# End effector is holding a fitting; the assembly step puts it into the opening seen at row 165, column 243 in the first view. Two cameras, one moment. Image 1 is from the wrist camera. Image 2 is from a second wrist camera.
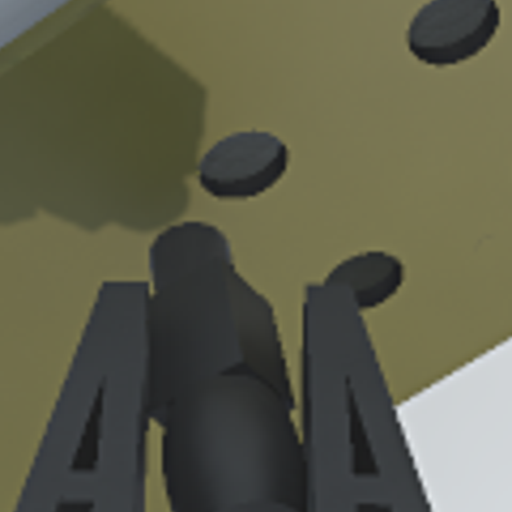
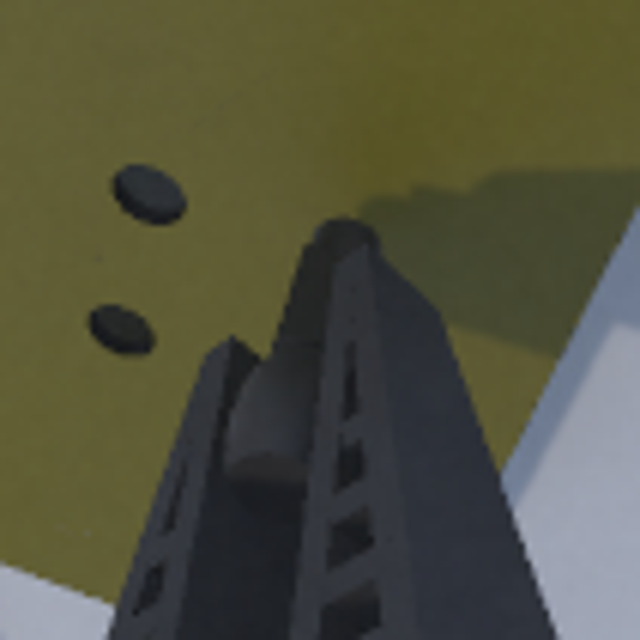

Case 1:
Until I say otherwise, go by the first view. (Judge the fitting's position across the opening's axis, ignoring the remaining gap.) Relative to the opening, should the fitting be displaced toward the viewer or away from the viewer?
Toward the viewer
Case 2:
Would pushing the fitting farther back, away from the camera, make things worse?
Yes
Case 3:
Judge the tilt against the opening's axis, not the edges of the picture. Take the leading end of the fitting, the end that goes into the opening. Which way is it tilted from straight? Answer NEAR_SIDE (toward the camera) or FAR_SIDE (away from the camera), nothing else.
FAR_SIDE
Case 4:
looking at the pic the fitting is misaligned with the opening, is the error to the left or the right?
to the left
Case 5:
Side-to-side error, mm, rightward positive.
-7 mm
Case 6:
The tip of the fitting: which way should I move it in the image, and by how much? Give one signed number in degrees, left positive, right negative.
4°
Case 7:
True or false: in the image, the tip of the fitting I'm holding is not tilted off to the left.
True
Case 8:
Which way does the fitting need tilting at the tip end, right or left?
Left
